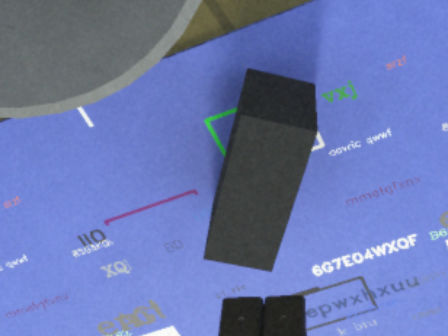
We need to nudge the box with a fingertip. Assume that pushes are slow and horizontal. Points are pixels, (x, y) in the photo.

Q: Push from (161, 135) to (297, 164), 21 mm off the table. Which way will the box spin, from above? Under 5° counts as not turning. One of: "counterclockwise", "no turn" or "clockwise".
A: clockwise

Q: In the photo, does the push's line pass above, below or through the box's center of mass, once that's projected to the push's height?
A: Above it
